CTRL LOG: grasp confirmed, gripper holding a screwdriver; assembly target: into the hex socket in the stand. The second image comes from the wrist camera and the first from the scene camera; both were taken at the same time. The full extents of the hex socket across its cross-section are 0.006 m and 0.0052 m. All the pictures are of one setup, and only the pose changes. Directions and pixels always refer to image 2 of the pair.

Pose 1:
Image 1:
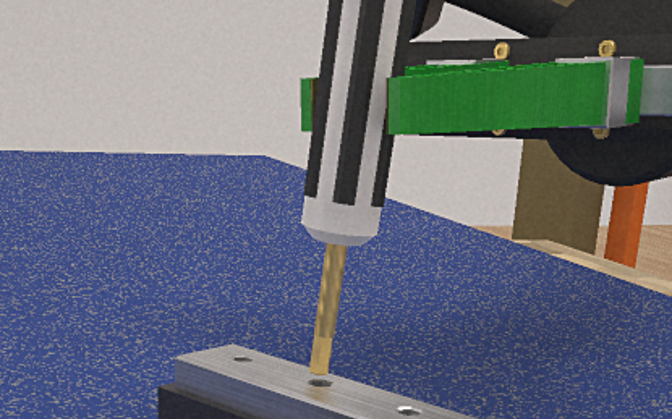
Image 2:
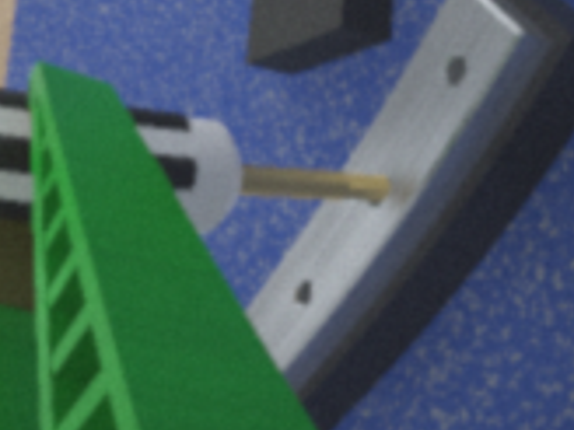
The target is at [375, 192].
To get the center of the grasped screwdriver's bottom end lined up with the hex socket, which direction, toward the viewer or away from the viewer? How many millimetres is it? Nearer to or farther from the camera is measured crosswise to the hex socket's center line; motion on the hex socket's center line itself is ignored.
3.9 mm away

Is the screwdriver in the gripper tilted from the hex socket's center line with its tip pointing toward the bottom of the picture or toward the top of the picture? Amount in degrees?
5.1 degrees up

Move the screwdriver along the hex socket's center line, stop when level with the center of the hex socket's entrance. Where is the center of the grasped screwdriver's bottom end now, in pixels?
[389, 188]

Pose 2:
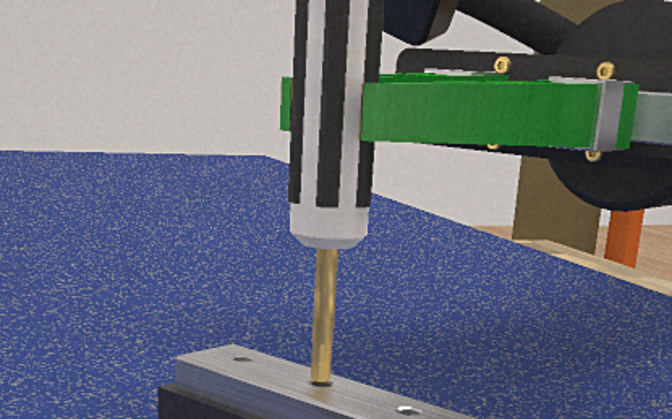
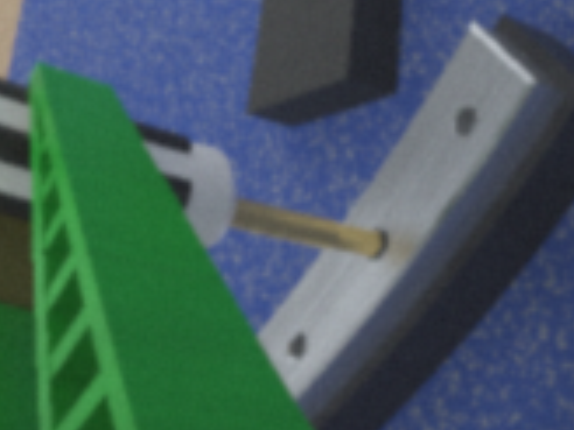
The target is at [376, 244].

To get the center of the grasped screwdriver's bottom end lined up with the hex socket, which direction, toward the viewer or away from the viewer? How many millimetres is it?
0.0 mm

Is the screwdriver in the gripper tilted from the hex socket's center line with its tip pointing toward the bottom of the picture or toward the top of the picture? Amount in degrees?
0.0 degrees

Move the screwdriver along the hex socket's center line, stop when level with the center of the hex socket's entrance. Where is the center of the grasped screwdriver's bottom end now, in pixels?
[376, 244]

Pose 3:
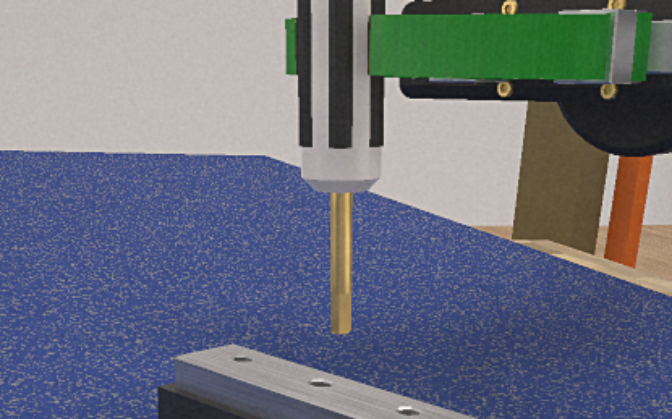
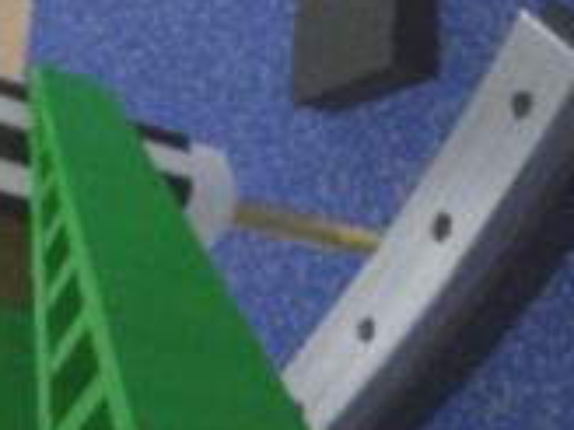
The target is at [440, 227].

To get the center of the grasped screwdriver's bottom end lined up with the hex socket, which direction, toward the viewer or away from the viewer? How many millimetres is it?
2.1 mm toward

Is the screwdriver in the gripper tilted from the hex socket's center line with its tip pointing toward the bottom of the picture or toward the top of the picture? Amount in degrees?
3.3 degrees down

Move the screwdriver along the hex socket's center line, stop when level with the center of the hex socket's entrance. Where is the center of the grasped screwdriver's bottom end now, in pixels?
[428, 250]

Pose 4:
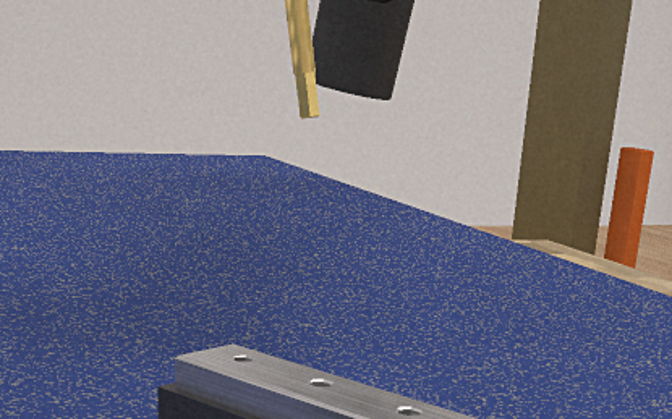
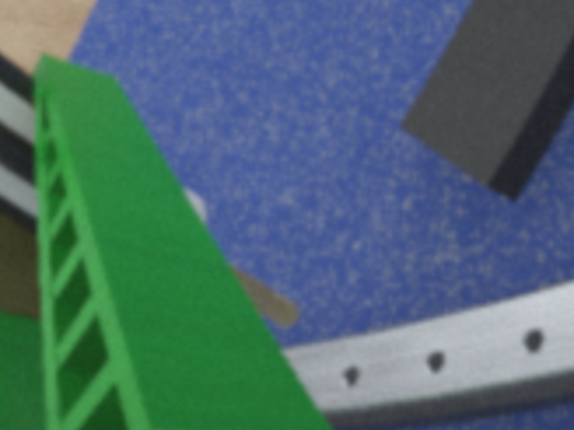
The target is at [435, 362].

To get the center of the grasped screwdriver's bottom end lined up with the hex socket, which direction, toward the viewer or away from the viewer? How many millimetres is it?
11.5 mm away

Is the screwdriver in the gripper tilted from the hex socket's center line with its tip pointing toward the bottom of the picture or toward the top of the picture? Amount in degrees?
7.7 degrees down

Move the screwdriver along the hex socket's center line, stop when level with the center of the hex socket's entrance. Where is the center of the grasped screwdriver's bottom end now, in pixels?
[470, 368]

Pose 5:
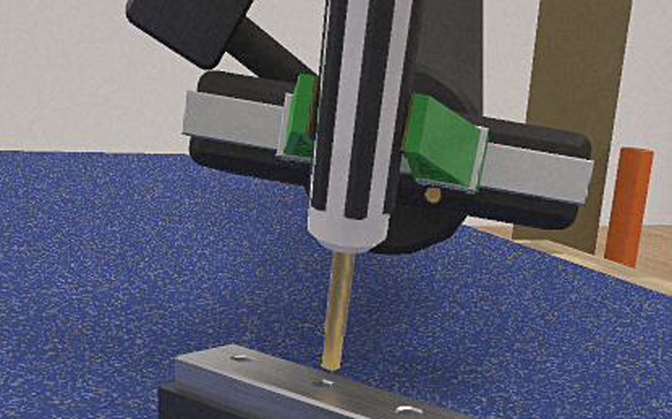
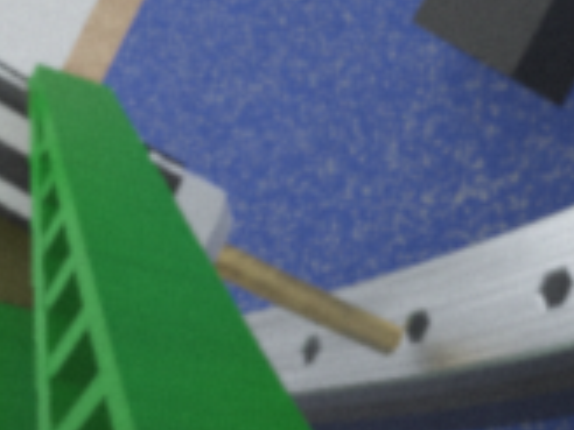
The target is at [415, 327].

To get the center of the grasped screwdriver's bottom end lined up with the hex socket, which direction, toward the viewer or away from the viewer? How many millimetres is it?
1.5 mm away

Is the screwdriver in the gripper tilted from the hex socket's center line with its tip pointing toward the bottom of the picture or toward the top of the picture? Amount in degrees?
3.7 degrees down

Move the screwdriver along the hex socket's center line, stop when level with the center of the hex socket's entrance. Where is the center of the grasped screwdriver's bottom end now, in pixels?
[412, 348]

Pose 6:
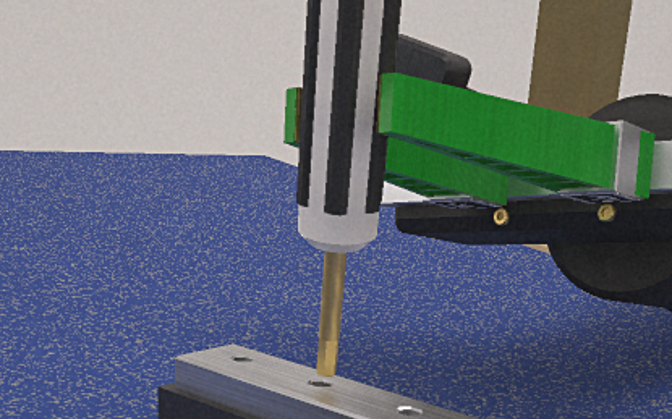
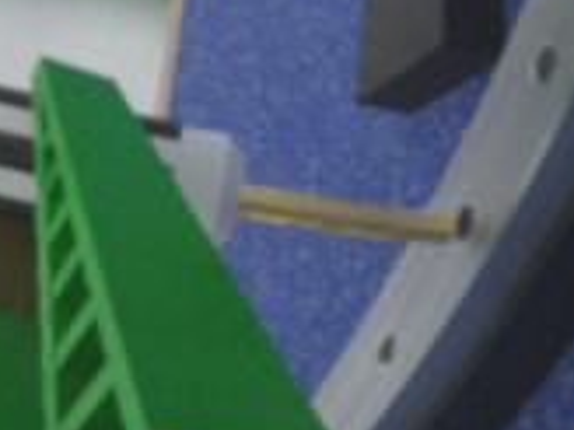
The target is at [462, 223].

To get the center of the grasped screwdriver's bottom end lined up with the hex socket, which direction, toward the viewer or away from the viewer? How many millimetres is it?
0.6 mm away

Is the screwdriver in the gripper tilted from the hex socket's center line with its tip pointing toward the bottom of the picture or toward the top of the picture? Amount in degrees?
2.5 degrees up

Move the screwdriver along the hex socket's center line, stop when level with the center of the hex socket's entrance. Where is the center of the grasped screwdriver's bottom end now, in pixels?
[462, 231]
